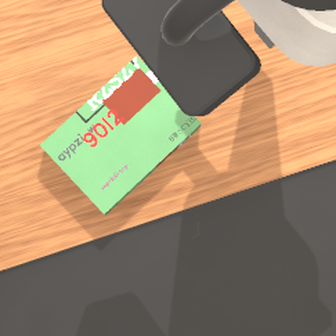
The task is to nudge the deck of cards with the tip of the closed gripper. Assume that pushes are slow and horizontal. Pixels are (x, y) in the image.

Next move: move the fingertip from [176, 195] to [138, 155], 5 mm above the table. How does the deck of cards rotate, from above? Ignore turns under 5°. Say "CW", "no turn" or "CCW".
no turn
